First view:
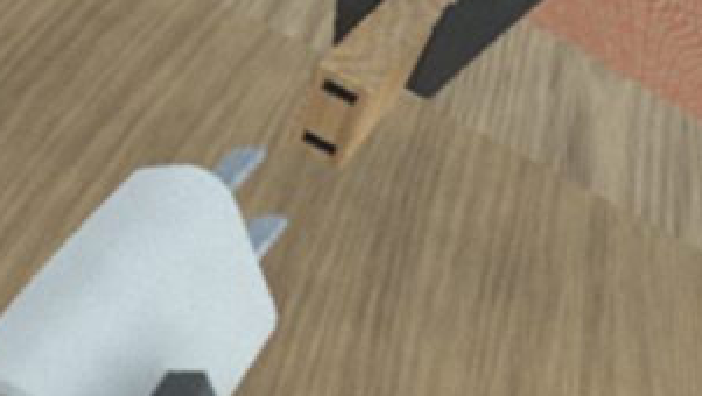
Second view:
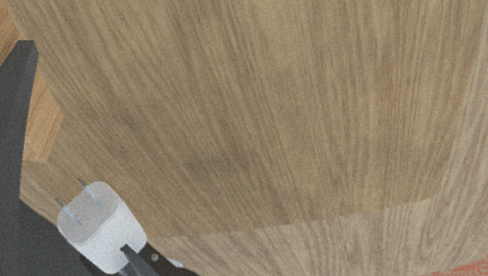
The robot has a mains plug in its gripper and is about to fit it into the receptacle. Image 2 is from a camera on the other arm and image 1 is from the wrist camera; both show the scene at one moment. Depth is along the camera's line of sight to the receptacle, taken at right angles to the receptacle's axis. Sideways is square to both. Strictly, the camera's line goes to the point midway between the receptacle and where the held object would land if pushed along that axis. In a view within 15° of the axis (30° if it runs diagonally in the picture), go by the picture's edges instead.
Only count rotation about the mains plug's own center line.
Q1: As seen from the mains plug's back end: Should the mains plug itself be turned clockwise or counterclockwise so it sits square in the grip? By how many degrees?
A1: 0°
